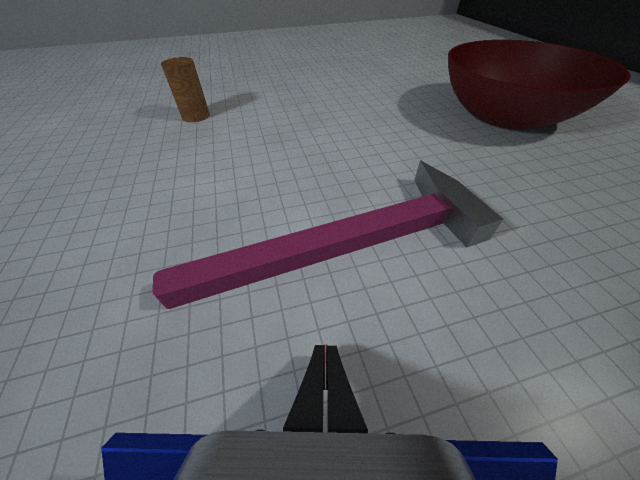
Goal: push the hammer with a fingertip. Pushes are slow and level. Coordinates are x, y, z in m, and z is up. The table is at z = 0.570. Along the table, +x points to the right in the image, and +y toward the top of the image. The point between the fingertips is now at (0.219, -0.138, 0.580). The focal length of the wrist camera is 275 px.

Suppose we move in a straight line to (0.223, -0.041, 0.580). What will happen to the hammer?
It slides, and turns clockwise by about 15° (seen from above).

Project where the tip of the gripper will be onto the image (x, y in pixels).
(328, 219)

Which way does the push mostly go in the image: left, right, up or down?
up
